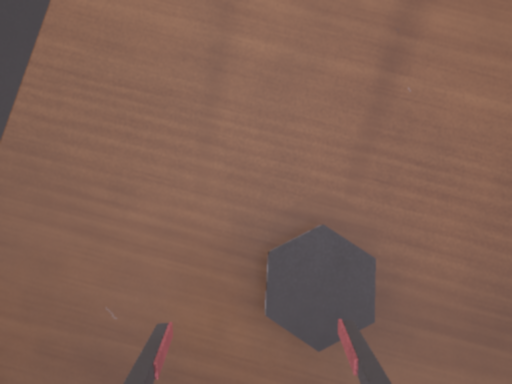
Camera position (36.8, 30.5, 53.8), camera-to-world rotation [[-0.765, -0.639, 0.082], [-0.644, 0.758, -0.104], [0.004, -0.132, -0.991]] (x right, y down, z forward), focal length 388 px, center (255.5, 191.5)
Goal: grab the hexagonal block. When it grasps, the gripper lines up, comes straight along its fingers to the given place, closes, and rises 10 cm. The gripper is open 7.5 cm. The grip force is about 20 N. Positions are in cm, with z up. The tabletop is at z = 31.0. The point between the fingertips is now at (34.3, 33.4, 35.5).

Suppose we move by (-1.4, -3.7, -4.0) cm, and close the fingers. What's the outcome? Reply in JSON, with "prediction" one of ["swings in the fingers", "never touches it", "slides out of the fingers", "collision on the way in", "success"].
{"prediction": "success"}

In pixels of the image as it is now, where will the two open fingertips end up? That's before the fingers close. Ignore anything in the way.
(251, 277) and (384, 275)

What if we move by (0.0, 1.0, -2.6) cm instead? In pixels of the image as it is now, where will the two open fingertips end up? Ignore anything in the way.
(170, 333) and (315, 330)

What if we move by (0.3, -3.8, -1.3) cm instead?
(225, 258) and (376, 255)

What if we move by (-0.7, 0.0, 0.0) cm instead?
(185, 339) and (350, 336)
